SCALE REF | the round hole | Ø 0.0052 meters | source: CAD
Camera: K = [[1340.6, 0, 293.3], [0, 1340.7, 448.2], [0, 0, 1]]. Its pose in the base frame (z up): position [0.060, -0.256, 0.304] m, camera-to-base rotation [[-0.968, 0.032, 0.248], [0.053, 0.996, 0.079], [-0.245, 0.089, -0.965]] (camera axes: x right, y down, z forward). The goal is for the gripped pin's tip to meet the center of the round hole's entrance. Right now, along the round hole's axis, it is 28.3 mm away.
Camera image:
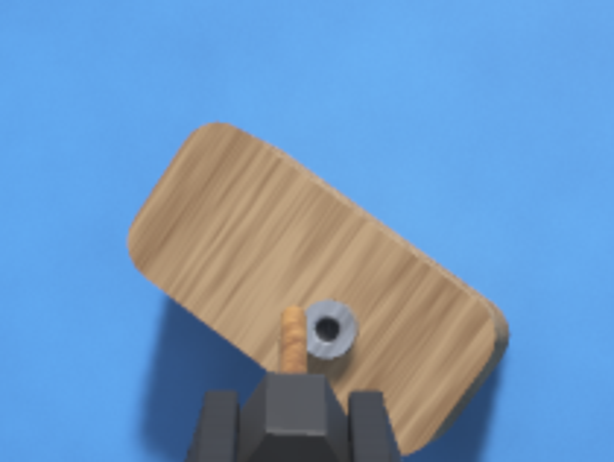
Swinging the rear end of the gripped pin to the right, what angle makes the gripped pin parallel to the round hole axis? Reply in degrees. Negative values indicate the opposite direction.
-13.0

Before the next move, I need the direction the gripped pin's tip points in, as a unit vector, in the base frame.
[0.20, -0.41, -0.89]

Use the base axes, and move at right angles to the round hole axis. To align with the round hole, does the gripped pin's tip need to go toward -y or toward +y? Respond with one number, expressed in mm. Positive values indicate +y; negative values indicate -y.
2.1

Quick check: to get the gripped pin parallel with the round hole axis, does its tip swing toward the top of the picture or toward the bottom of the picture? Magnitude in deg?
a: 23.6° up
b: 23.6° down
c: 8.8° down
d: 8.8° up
b

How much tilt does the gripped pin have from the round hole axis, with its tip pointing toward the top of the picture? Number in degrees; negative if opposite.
23.6

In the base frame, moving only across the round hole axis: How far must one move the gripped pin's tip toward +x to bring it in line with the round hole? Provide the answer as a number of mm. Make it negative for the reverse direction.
0.3

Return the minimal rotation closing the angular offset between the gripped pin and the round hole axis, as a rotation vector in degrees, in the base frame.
[25, 12, 0]

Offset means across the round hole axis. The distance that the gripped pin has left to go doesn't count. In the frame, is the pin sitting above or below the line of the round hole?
Above

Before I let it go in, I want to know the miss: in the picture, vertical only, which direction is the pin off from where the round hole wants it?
Up
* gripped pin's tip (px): (293, 317)
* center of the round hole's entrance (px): (326, 329)
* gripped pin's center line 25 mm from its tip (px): (293, 377)
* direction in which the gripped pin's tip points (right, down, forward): [0.00, -0.48, 0.88]
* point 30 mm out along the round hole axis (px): (290, 329)
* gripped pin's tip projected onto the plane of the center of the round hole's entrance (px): (327, 318)
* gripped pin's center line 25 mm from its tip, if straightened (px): (256, 317)
